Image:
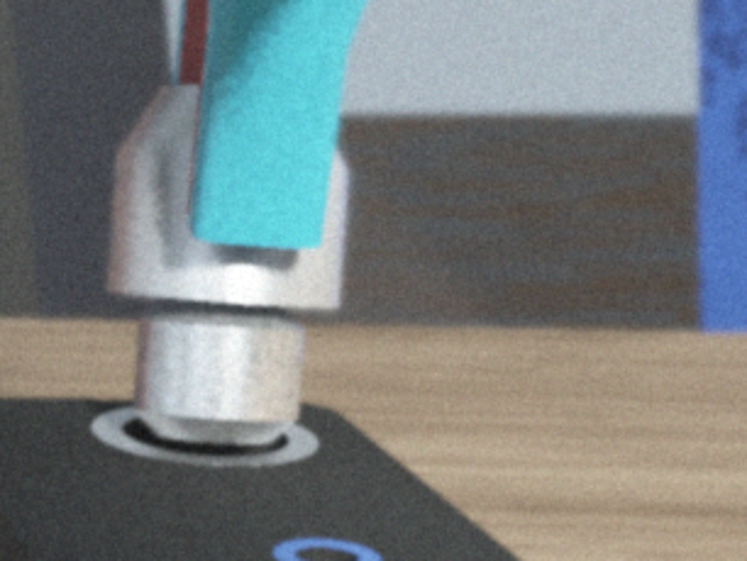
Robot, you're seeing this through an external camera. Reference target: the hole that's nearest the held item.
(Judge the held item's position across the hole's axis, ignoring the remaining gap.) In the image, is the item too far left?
No

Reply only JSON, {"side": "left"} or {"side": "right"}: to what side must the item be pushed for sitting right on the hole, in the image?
{"side": "left"}

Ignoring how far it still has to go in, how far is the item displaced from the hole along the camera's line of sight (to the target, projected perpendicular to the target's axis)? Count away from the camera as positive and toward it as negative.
-6 mm

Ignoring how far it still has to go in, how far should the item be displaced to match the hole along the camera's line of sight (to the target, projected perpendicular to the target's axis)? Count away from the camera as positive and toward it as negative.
+6 mm

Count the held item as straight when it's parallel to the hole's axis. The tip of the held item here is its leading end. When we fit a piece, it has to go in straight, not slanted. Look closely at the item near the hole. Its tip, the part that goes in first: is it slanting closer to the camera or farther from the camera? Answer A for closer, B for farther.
A

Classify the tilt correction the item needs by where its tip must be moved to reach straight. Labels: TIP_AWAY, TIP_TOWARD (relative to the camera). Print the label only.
TIP_AWAY

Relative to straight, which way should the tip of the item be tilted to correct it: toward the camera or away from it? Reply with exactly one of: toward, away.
away
